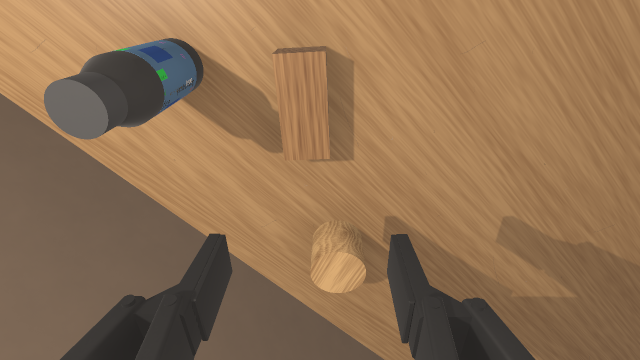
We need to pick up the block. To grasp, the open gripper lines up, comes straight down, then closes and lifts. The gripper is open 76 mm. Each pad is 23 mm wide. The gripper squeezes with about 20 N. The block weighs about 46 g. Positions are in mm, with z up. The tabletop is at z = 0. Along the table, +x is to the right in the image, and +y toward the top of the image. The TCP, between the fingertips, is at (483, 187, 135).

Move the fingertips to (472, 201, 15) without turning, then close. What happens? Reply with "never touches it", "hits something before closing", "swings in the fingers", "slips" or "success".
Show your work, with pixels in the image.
Open fingertips: (254, 133) and (351, 133)
Their height above the table: 15 mm
Way in: clear.
The fingers overlap it by 13 mm from their tips.
Width at the pads: 34 mm
Once gripped, the pads press on it head-on.
Weight: about 46 g
Center of mass: (304, 104), 22 mm horizontally from the middle of where it's gripped
The pads can hold that.
Answer: success

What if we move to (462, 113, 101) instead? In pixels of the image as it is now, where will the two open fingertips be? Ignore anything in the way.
(226, 300) and (337, 301)

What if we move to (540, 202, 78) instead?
(344, 170) and (471, 170)
